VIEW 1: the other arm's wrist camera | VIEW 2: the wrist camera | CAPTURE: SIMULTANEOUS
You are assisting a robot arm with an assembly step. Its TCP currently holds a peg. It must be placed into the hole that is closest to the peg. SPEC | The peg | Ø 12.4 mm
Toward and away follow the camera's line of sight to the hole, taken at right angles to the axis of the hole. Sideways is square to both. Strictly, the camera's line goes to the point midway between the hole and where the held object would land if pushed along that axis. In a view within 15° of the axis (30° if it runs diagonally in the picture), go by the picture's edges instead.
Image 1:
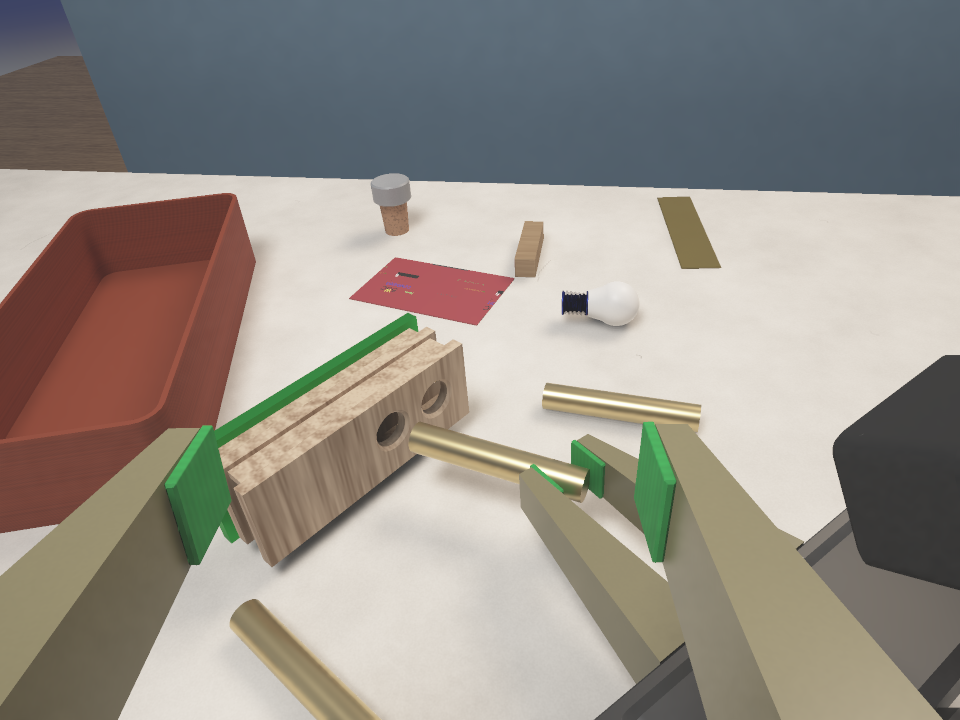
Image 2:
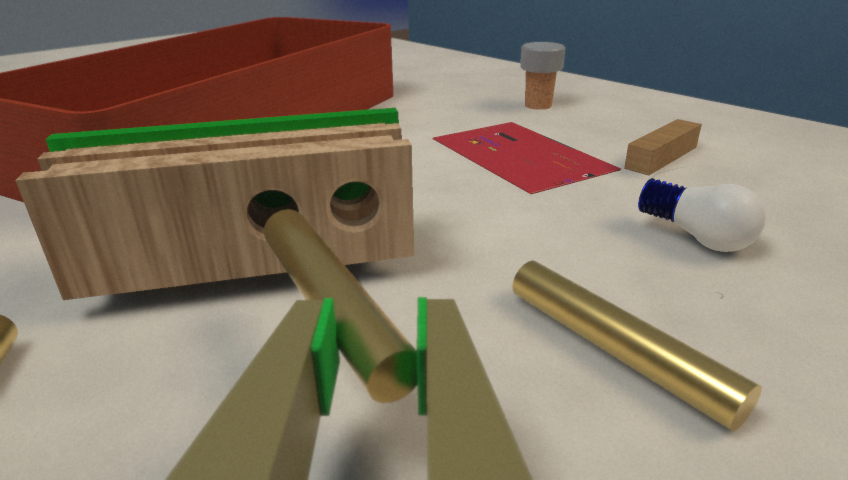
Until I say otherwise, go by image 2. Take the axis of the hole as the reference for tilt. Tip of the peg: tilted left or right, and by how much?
Left by 17°

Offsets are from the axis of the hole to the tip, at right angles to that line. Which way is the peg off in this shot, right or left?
It's off to the right.

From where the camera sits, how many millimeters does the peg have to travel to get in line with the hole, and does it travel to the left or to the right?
3 mm, to the left
